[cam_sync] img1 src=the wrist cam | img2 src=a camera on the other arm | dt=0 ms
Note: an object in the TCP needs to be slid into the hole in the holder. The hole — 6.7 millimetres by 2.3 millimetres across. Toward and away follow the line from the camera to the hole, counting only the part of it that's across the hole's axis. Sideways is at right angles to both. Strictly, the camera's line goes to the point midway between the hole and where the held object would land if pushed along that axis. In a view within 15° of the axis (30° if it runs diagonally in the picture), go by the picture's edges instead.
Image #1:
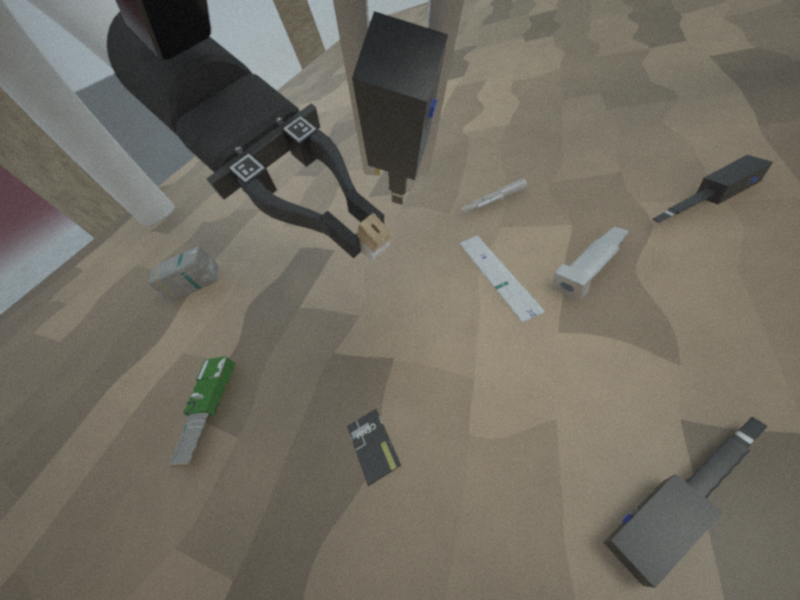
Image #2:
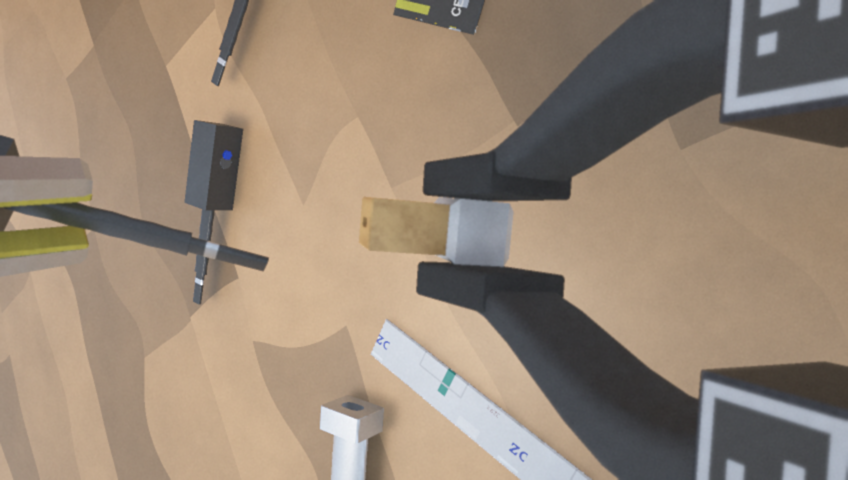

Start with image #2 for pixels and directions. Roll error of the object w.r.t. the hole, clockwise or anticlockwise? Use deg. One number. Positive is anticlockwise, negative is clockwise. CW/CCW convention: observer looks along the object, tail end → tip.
30
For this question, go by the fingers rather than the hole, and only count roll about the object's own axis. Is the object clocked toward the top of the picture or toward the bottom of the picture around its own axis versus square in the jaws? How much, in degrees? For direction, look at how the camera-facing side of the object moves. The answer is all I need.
down, 17 degrees
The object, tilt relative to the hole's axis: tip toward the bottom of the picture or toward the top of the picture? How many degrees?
down, 12 degrees
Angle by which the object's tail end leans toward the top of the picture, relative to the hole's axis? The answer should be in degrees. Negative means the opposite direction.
12
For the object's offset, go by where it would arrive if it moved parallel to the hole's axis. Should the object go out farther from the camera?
No
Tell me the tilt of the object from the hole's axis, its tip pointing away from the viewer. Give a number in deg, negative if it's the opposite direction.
5
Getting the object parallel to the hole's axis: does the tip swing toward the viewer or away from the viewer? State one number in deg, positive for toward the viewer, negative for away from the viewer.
5
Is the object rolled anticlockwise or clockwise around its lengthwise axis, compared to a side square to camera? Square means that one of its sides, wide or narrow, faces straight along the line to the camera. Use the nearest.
anticlockwise
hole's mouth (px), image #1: (375, 228)
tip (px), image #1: (397, 202)
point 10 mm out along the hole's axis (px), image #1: (378, 222)
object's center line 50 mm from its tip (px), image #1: (398, 153)
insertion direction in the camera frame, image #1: [-0.21, 0.13, 0.97]
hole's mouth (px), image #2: (364, 222)
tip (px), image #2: (266, 264)
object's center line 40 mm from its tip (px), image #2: (69, 213)
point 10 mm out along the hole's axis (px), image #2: (320, 218)
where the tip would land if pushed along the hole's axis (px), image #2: (360, 270)
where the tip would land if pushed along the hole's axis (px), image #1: (390, 217)
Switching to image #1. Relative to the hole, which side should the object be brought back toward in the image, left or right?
Left
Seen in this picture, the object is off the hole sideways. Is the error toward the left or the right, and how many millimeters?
Toward the right, 5.1 mm
